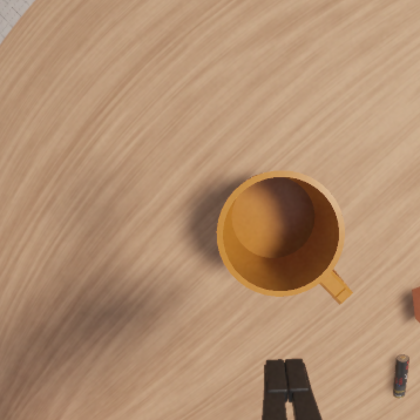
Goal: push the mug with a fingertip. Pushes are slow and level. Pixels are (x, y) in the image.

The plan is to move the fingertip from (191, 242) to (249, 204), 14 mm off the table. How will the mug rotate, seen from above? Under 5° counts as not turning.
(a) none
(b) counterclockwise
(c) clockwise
c
